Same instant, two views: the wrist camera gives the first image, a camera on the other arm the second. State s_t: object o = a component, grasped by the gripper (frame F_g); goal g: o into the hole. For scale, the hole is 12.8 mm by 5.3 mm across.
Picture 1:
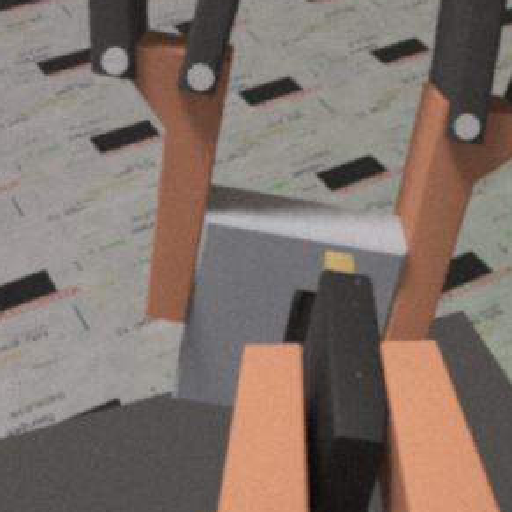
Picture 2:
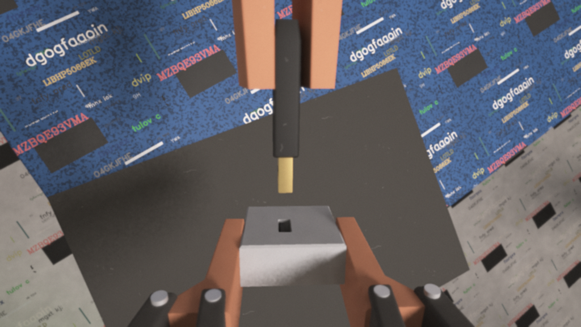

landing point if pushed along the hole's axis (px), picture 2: x=284, y=249
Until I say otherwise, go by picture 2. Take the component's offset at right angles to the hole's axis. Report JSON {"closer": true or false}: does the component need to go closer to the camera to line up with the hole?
{"closer": false}
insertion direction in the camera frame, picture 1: [-0.04, -0.39, 0.92]
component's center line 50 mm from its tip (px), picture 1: x=347, y=480
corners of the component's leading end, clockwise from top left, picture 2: x=277, y=182, x=290, y=182, x=292, y=193, x=278, y=193
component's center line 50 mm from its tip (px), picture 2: x=286, y=27
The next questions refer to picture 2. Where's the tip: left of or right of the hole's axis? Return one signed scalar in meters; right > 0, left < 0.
0.0000
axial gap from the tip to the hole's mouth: 0.0226 m
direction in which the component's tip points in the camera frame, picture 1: [-0.03, -0.38, 0.92]
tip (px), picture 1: x=332, y=284
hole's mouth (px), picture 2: x=284, y=225
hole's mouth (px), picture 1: x=301, y=319
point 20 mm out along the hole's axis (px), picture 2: x=284, y=177
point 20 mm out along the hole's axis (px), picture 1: x=303, y=378
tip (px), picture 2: x=284, y=187
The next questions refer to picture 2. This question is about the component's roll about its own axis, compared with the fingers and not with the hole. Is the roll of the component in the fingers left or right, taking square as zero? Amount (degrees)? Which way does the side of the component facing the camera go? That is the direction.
left, 12°
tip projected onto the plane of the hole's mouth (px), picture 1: x=327, y=224
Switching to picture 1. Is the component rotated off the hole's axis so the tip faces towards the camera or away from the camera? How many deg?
0°
